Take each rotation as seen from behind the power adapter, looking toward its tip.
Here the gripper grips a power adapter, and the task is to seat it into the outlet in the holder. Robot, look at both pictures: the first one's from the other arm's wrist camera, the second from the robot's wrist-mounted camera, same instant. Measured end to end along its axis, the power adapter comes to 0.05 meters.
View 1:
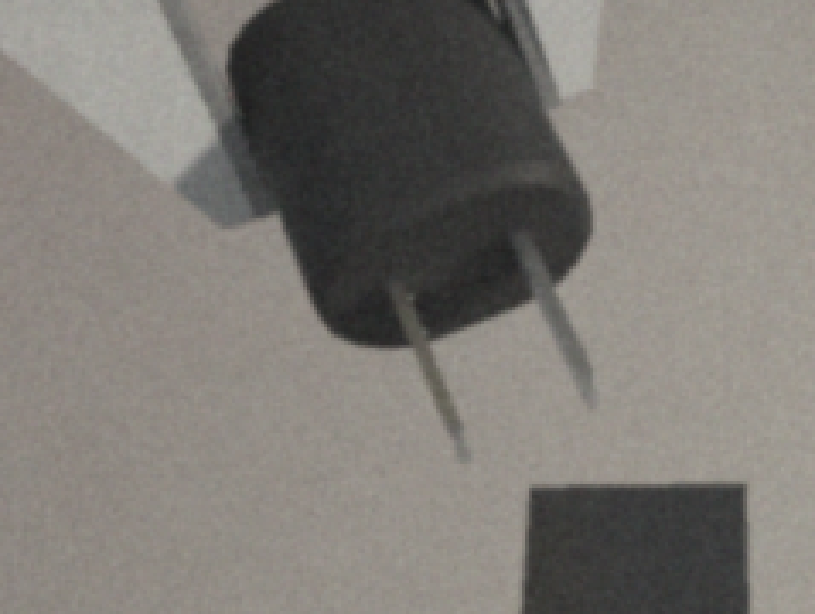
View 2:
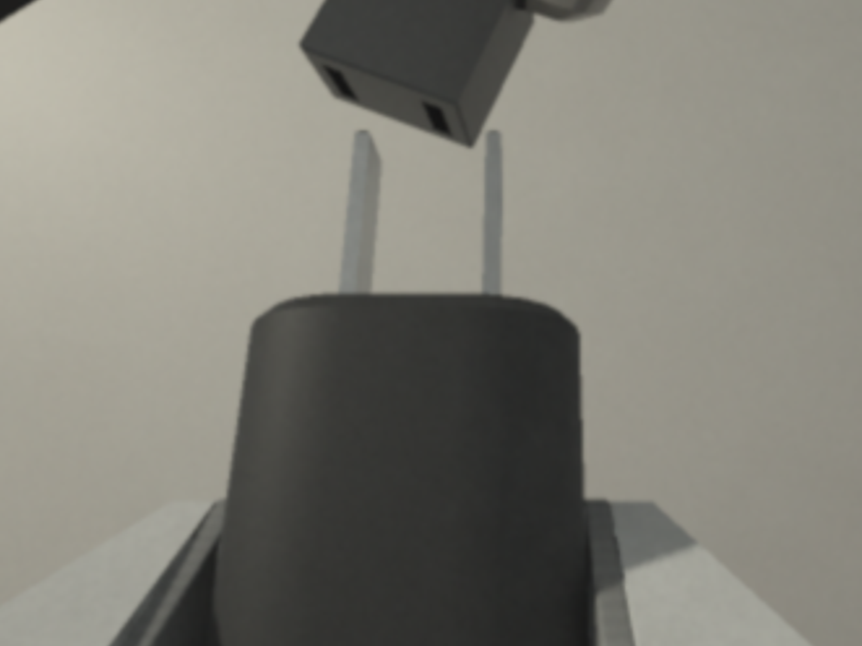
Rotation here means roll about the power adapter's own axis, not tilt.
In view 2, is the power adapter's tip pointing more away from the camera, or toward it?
Away
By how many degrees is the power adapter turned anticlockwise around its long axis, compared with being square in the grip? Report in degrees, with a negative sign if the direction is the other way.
0
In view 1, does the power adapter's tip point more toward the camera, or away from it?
Toward
